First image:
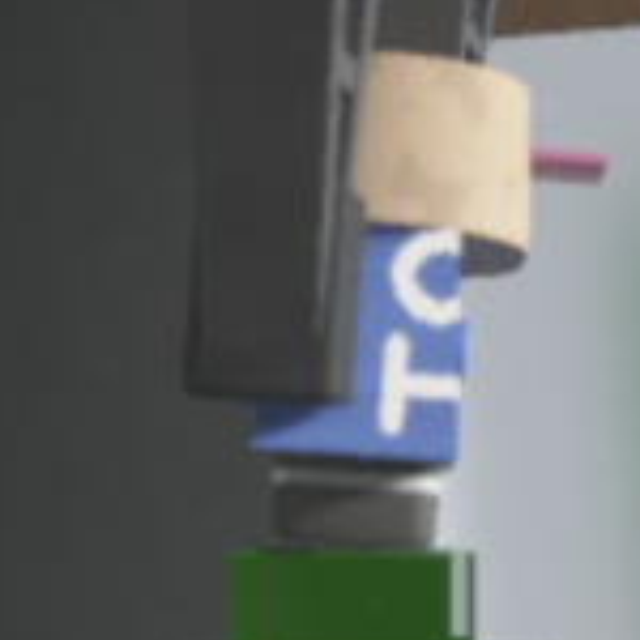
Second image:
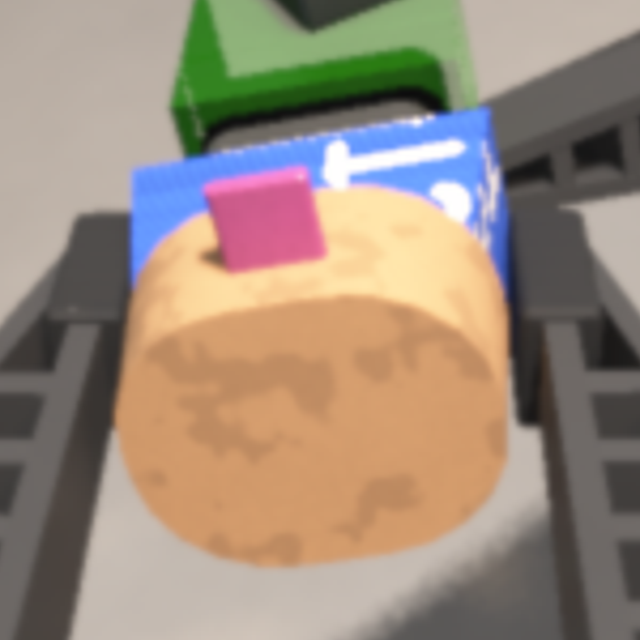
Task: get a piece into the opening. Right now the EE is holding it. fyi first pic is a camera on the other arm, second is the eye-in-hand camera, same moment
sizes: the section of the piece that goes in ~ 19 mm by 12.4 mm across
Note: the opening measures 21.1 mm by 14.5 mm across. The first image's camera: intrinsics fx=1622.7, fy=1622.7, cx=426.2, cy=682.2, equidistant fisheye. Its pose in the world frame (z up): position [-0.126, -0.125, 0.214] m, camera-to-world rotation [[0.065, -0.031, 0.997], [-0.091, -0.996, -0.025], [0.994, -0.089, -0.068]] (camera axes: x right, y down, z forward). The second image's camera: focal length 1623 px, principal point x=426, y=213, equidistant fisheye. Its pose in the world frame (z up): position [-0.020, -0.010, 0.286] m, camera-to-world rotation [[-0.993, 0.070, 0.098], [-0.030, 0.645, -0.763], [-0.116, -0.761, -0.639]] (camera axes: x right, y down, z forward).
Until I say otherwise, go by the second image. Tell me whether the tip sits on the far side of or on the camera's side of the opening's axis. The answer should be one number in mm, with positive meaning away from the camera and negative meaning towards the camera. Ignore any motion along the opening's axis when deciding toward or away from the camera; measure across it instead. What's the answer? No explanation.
0.2
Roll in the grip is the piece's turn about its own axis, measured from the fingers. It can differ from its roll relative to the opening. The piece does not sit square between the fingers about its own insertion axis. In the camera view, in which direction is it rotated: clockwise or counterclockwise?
Counterclockwise
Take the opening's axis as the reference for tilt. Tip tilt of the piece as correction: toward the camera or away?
As correction, the tip should be tilted 4° toward the camera.
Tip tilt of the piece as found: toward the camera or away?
As found, the tip is tilted 4° away from the camera.
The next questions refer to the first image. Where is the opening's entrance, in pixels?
x=357, y=549
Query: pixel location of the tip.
x=356, y=542
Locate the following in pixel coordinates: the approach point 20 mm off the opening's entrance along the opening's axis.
x=357, y=296
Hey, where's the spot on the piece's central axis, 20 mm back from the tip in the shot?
x=374, y=289
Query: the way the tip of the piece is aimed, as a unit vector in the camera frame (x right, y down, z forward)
[-0.07, 0.99, 0.10]
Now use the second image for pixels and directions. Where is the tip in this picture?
x=328, y=177
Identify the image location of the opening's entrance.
x=333, y=172
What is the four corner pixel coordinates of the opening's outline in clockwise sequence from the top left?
x=192, y=121, x=440, y=79, x=469, y=221, x=233, y=259
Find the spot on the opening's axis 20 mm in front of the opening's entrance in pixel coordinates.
x=325, y=317
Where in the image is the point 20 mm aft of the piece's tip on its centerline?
x=320, y=308
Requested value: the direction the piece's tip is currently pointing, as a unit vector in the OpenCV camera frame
[-0.02, -0.50, 0.86]
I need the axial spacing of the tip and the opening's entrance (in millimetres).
0.6
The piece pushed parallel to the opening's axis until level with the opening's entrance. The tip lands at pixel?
x=329, y=173
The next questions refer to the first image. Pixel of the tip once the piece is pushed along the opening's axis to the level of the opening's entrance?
x=356, y=549
